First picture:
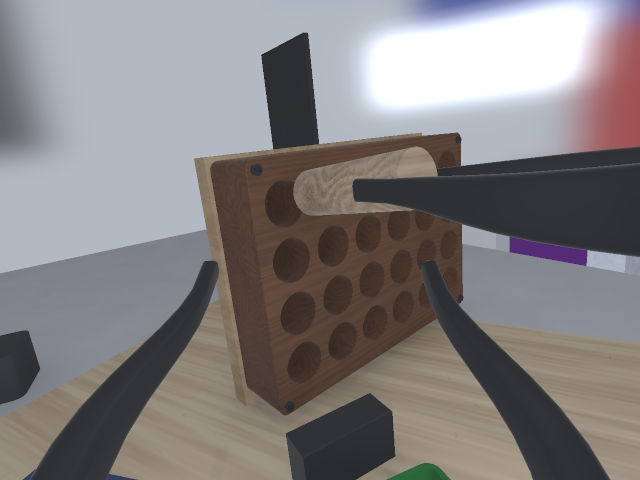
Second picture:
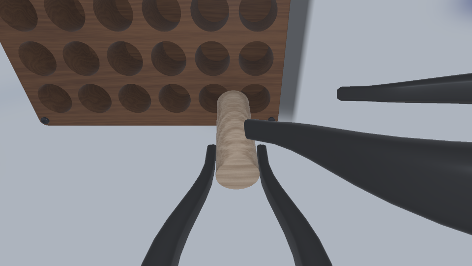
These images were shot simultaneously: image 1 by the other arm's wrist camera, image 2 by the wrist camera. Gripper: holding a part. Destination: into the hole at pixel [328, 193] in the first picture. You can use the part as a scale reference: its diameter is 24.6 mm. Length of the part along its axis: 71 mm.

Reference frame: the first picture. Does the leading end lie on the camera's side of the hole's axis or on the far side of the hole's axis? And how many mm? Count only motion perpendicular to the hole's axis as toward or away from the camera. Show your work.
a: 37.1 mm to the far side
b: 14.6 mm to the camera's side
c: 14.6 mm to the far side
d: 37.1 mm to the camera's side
The first picture: leading end at (312, 192), hole at (328, 193)
The second picture: leading end at (232, 104), hole at (214, 98)
Let g be the gap along the axis, d the offset away from the first picture's camera, and s the offset downward in the first picture
s ≈ -0.1 mm
In the first picture it looks -8.7 mm out along the axis: 0.68 g + 0.74 d = -8.7
In the second picture it looks 14.6 mm across the axis (right is positive): -1.0 d = 14.6
Solving: g = 3.1 mm, d = -14.6 mm
Answer: b
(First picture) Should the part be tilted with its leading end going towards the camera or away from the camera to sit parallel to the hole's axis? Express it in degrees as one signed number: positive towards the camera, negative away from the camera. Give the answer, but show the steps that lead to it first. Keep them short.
If it were straight, the part would be seen about 40° from end-on
It's seen about 36° from end-on
Its rear end leans 40 - 36 = 4° towards the camera, so its leading end points away from the camera
Answer: 4
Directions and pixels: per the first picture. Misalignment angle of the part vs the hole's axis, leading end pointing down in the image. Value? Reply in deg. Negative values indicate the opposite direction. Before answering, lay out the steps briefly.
Leading end at (312, 192)
20 mm back along its center line: (336, 189)
If it were straight, that would be at (338, 194)
The difference has a component of 4.3 px up in the image
At about 2.03 px/mm, that's 4.3 / 2.03 = 2.1 mm
Its rear end leans asin(2.1 / 20) = 6° that way, so its leading end points down in the image
Answer: 6
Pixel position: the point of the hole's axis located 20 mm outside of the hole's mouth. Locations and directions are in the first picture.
(354, 195)
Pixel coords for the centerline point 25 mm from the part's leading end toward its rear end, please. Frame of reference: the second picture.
(234, 124)
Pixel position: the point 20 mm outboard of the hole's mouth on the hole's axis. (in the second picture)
(212, 111)
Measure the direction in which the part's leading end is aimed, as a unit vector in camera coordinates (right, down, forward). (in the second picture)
[-0.05, -0.64, 0.76]
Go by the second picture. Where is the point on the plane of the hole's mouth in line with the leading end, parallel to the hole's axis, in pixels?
(232, 102)
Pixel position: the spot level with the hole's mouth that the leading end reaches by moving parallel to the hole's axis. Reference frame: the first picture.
(308, 192)
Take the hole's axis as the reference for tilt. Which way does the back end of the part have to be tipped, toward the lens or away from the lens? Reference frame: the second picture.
Toward the lens
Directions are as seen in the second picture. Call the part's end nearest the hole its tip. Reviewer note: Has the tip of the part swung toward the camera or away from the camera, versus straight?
The tip has swung 6° toward the camera.
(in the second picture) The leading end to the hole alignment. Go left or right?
Left
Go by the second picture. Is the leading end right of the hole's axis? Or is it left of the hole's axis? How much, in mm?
14.5 mm right
